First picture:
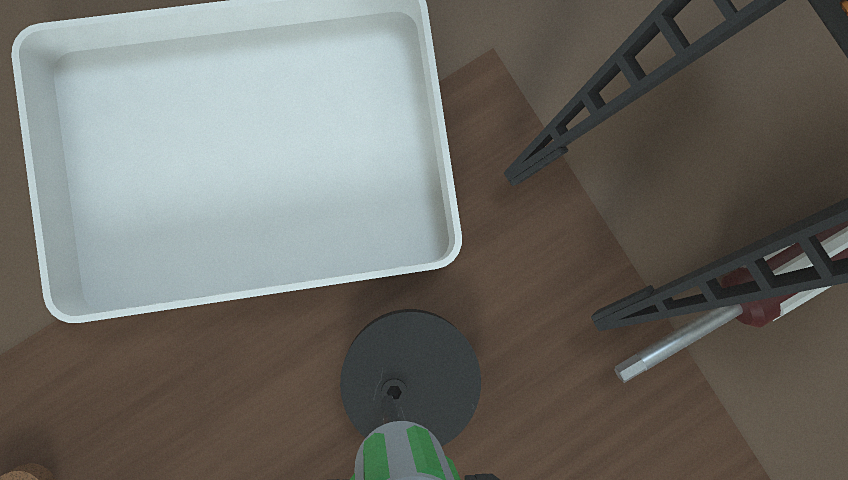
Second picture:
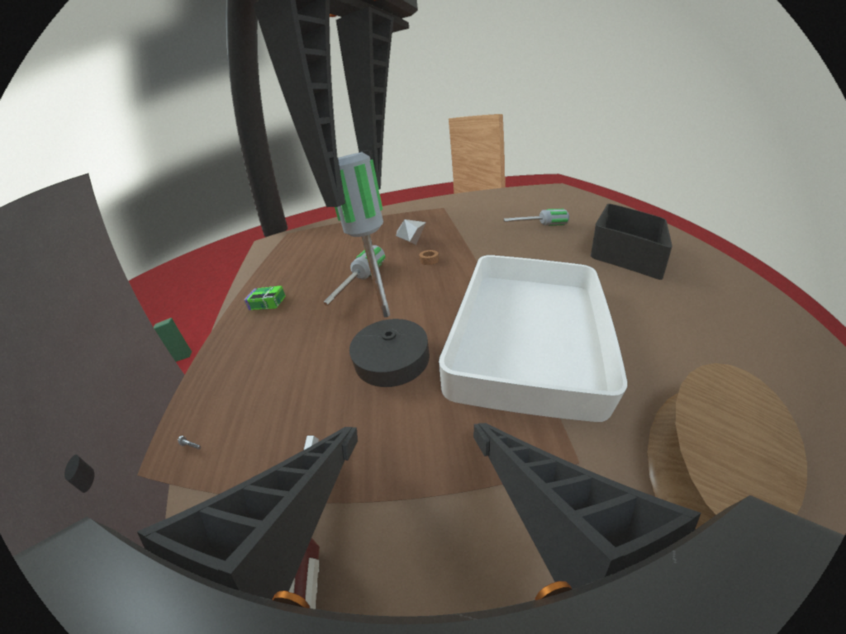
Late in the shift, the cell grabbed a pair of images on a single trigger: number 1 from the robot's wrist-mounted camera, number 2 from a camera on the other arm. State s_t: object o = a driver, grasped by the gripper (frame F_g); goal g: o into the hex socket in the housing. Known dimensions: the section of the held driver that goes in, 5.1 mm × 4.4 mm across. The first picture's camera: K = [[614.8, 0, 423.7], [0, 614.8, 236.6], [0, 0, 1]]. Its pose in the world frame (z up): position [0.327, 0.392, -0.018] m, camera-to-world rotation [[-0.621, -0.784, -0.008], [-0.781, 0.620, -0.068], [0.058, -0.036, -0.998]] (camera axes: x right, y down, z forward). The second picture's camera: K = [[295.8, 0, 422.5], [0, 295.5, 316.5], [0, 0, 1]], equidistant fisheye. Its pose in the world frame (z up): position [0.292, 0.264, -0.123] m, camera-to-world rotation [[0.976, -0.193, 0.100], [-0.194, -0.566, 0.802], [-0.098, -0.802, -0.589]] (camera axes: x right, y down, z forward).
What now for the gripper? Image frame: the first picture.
Swing the driver's rear end 3 degrees left, pivoting on its tip. Shift the driver 2.3 mm right. Then slide it straight in.
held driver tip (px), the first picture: (388, 401)
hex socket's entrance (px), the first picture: (394, 392)
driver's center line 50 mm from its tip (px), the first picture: (397, 449)
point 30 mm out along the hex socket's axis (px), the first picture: (395, 412)
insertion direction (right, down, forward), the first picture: [-0.06, 0.04, 1.00]
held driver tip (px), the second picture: (386, 315)
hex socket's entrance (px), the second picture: (388, 333)
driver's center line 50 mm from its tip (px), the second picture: (368, 246)
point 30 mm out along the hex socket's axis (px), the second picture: (380, 296)
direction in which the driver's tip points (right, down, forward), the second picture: [0.14, 0.78, 0.61]
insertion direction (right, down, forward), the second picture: [0.10, 0.80, 0.59]
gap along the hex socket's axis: 13.7 mm
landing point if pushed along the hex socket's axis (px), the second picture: (390, 331)
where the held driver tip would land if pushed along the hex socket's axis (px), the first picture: (388, 393)

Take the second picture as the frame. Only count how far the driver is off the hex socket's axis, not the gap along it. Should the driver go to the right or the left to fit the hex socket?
It should go to the left.
